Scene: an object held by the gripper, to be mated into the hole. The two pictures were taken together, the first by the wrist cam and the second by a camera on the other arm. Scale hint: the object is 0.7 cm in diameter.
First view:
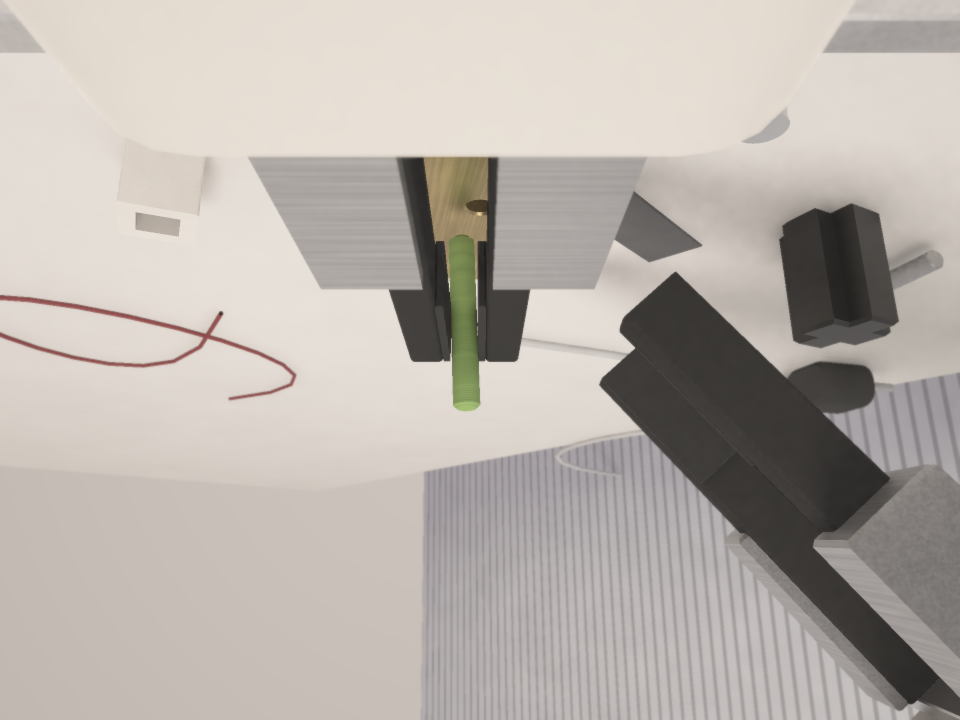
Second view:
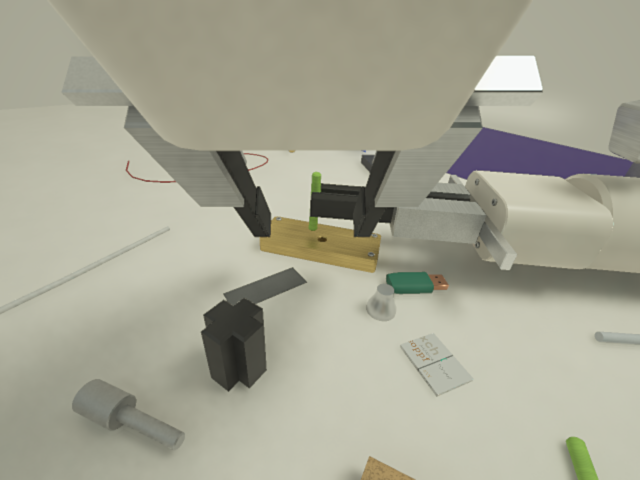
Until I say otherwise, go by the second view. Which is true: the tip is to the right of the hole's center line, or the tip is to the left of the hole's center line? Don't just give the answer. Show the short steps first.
Tip at (312, 229), hole at (322, 239)
Gap along the axis ≈ 4.9 mm
Pushed straight in, it lands at (312, 234)
Its miss has a component of 10.0 px to the left
Scale that way ≈ 1.25 px/mm
Offset = 10.0 / 1.25 = 8.0 mm
=> Left

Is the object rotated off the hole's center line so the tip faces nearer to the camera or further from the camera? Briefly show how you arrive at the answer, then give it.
Tip at (312, 229)
30 mm back along its center line: (315, 195)
If it were straight, that would be at (314, 195)
The difference has a component of 0.5 px nearer to the camera
At about 0.59 px/mm, that's 0.5 / 0.59 = 0.8 mm
Its rear end leans asin(0.8 / 30) = 2° that way, so its tip points further from the camera
=> Further

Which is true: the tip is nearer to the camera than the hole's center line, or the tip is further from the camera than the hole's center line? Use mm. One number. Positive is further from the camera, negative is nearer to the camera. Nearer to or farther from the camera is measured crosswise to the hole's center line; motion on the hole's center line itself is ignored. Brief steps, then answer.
The second view: tip at (312, 229), hole at (322, 239)
The first view: tip at (461, 238), hole at (480, 207)
Let g be the gap along the axis, d the offset away from the second view's camera, and s the offset to the right in the second view
s ≈ -8.0 mm
In the second view it looks 7.1 mm out along the axis: 0.83 g + 0.55 d + 0.01 s = 7.1
In the first view it looks -5.3 mm across the axis (right is positive): -1.0 d - 0.05 s = -5.3
Solving: g = 4.9 mm, d = 5.7 mm
=> 5.7

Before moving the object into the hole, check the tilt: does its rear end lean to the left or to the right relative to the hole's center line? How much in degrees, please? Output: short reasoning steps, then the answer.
Tip at (312, 229)
30 mm back along its center line: (315, 195)
If it were straight, that would be at (314, 195)
The difference has a component of 0.6 px to the right
At about 1.34 px/mm, that's 0.6 / 1.34 = 0.4 mm
Its rear end leans asin(0.4 / 30) = 1° that way, so its tip points to the left
=> 1° right
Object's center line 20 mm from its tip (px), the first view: (463, 306)
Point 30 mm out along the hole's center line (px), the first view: (481, 313)
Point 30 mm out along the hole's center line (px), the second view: (324, 205)
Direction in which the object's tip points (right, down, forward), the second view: [-0.07, 0.82, 0.57]
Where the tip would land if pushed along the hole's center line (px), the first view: (461, 222)
